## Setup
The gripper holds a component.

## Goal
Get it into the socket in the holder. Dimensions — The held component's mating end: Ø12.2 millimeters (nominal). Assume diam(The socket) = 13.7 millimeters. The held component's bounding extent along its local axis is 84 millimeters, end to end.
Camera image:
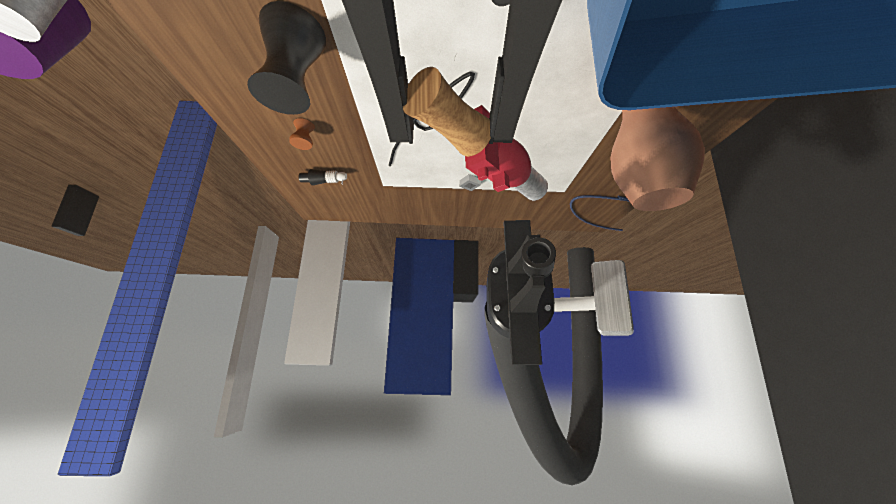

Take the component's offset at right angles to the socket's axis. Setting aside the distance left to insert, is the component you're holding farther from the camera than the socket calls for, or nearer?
Farther
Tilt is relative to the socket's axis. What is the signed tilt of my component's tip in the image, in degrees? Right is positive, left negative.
24°
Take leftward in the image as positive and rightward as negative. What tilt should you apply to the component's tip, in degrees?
24°
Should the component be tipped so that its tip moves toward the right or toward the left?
Its tip should move toward the left.
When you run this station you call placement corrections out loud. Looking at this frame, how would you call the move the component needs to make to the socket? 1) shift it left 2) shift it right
2
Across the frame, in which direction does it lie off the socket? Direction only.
left
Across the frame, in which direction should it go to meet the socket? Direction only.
right
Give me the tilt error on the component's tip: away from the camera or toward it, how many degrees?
Away from the camera, 7°
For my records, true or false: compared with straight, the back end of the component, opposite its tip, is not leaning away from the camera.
True
